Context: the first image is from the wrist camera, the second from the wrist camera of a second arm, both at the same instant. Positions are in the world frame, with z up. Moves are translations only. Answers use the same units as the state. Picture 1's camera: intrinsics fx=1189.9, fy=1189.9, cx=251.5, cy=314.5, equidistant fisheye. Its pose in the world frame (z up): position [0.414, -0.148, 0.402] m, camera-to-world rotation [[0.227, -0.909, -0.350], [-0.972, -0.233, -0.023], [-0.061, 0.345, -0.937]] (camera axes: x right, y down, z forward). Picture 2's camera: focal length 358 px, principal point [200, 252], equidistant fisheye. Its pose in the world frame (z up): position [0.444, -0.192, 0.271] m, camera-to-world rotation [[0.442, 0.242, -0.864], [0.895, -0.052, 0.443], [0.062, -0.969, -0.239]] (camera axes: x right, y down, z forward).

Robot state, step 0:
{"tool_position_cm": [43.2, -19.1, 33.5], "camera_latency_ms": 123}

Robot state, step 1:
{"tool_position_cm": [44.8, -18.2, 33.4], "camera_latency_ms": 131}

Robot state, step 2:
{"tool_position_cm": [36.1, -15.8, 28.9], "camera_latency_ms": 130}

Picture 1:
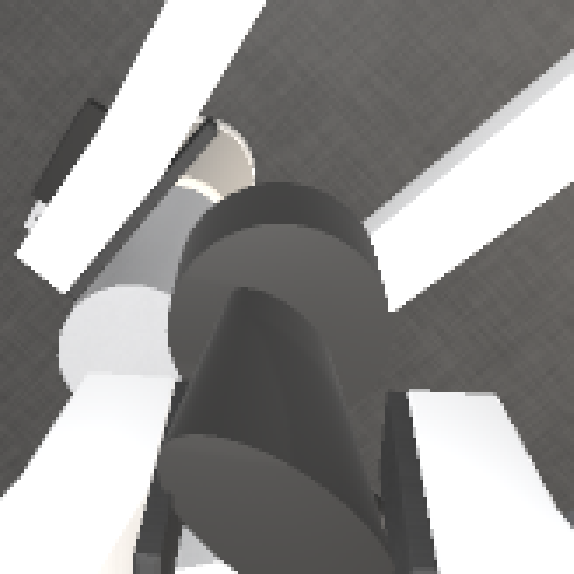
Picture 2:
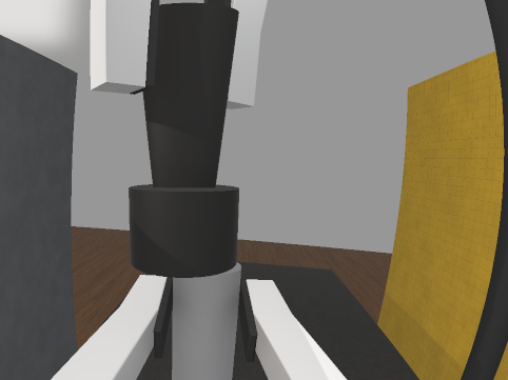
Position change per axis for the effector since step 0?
[-7.1, 3.3, -4.6]

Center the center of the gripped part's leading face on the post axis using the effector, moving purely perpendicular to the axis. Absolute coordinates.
[34.1, -14.0, 28.9]
